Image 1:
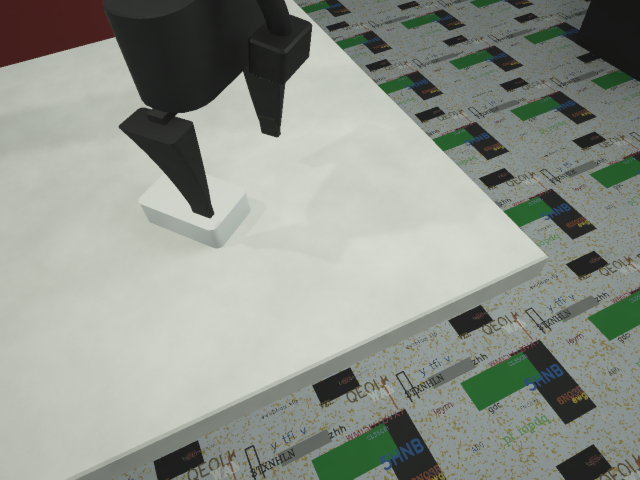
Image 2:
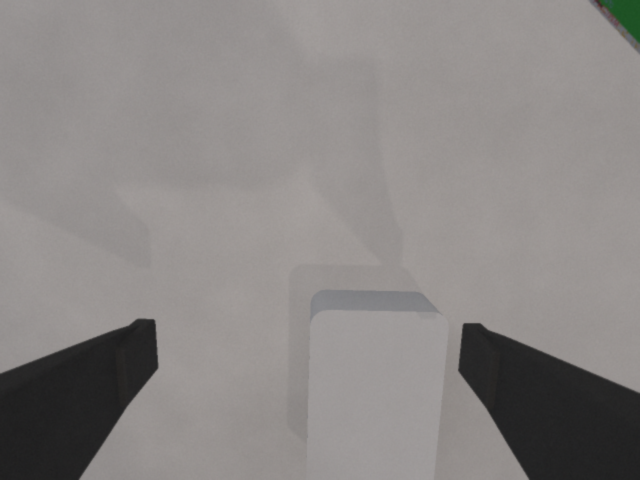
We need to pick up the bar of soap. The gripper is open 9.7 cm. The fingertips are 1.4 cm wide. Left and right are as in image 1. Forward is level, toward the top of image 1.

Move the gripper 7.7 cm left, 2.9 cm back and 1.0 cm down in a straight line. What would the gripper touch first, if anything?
Nothing
